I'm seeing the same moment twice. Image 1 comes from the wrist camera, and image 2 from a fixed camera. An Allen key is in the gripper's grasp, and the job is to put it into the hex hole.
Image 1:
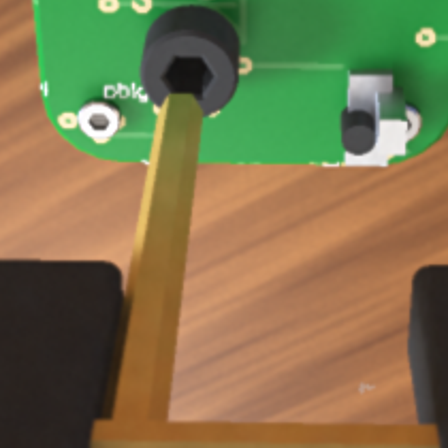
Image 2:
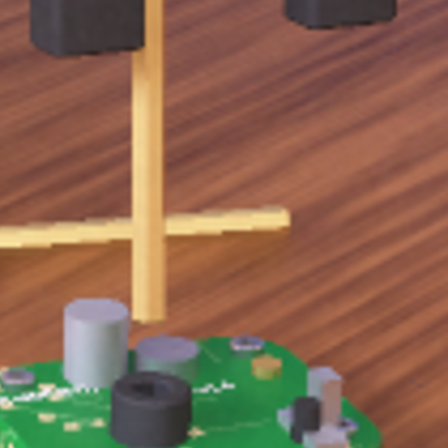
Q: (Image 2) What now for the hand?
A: Tilt the Allen key's tail end 2° to the right and 6° nearer to the camera, pivoting on its tip. Shift the Allen key 0.6 mm to the right and 0.7 mm nearer to the camera. Then slide it straight in.
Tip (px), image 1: (181, 111)
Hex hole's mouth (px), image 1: (189, 77)
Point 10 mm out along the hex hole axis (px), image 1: (182, 134)
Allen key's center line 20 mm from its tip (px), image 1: (164, 221)
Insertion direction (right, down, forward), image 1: [0.02, -0.59, 0.81]
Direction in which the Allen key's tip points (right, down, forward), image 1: [0.02, -0.50, 0.87]
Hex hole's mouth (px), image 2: (151, 386)
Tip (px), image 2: (149, 319)
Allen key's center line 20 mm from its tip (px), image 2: (148, 136)
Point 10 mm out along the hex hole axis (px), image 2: (155, 300)
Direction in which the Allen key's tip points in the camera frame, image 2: [0.01, 0.93, 0.36]
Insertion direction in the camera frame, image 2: [-0.03, 0.89, 0.45]
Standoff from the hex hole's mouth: 7.6 mm
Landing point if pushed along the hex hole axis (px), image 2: (146, 383)
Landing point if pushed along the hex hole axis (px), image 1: (186, 68)
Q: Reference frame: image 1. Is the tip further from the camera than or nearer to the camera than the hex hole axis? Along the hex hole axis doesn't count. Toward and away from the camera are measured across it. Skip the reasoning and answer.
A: Nearer
